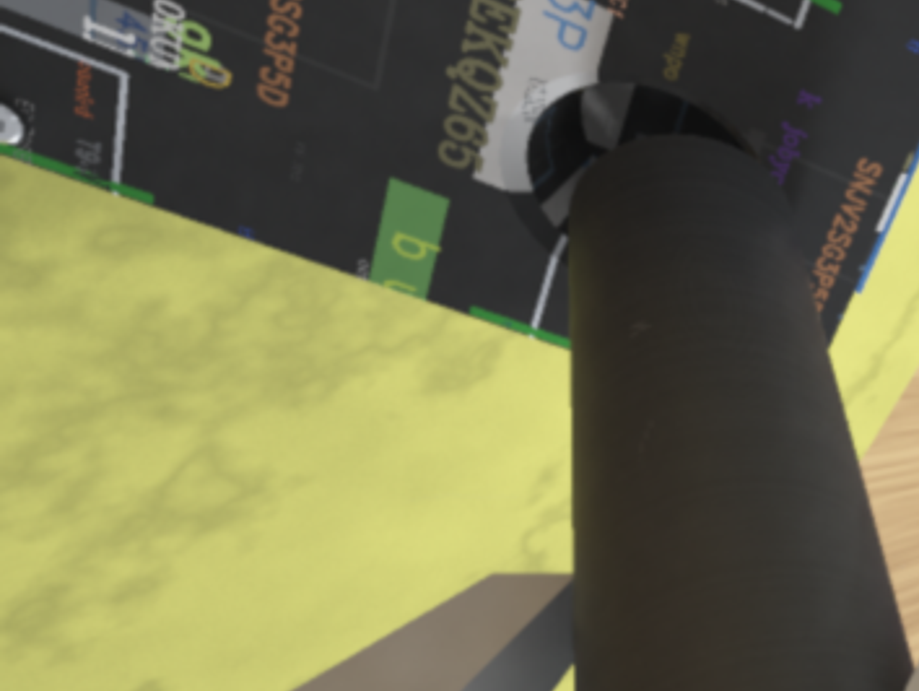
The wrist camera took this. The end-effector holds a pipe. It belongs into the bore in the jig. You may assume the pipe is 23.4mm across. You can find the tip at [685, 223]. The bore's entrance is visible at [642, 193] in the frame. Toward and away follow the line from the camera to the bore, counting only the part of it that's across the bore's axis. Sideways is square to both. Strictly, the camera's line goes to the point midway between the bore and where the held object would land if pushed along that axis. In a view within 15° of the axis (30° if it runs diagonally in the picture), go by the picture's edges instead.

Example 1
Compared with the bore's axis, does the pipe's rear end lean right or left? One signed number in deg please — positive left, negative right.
-18.3

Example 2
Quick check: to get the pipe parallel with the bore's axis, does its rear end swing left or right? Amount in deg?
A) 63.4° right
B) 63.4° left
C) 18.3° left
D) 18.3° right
C
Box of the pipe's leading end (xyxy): [569, 134, 791, 303]
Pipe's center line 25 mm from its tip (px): [703, 342]
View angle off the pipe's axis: 30.2°
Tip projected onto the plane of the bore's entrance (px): [699, 204]
